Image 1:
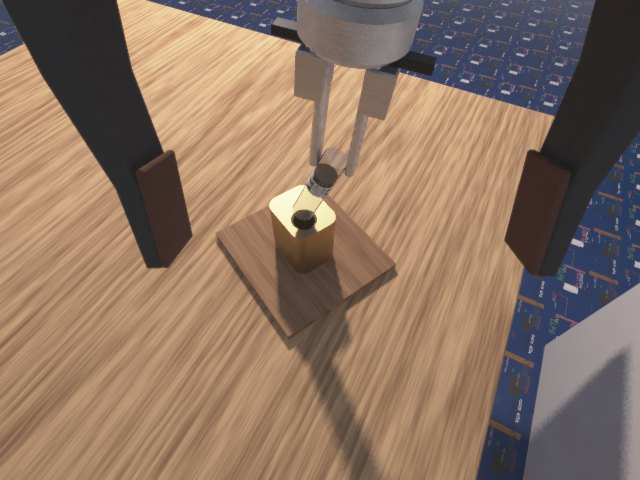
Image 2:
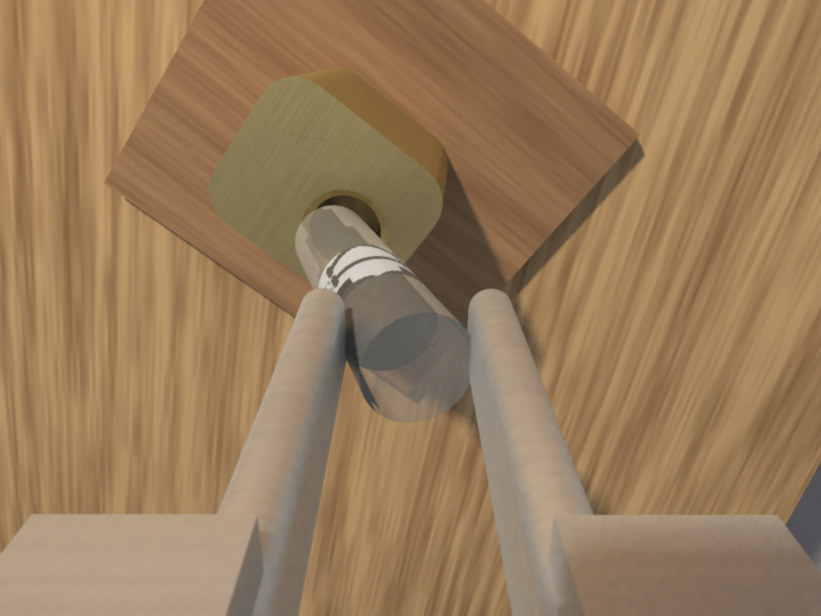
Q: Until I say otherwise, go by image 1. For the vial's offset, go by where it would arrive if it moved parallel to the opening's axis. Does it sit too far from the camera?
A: Yes.

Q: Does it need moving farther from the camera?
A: No.

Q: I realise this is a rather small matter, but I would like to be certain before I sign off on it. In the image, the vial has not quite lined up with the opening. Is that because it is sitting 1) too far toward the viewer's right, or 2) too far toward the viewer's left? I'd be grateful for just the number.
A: 2

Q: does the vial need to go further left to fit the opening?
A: no

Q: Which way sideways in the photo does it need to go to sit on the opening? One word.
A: right

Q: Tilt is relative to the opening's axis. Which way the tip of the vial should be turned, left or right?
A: It should be turned to the right.

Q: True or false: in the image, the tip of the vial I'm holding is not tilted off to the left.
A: False

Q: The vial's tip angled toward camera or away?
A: away

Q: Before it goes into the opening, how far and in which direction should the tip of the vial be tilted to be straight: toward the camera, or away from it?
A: 7° toward the camera

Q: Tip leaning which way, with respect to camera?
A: Away from the camera.
